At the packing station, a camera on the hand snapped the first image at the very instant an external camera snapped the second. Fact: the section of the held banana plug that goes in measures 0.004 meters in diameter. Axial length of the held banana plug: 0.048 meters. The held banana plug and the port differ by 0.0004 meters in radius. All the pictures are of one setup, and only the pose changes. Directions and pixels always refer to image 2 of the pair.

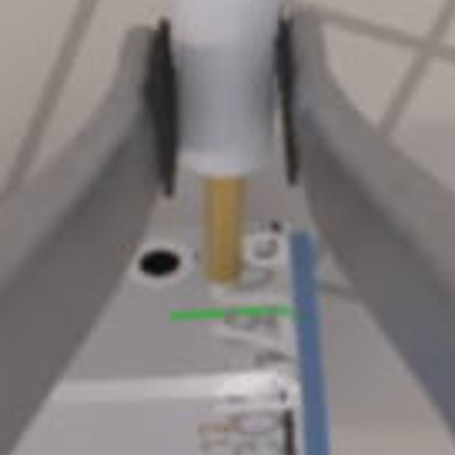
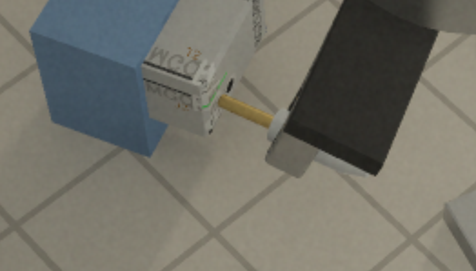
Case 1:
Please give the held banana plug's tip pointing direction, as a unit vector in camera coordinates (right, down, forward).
[-0.90, -0.38, 0.20]

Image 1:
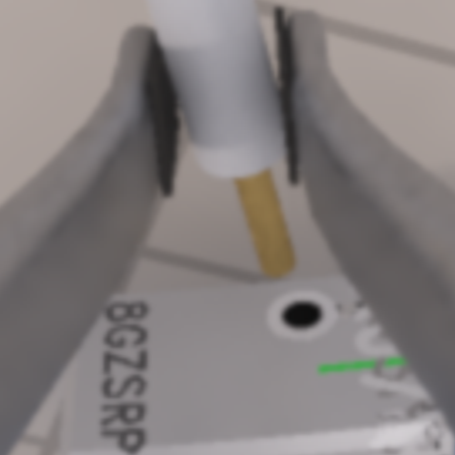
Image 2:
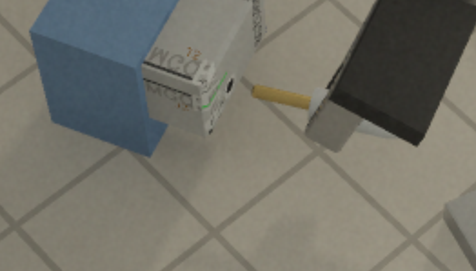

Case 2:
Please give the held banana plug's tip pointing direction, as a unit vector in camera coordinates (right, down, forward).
[-0.97, -0.22, 0.10]
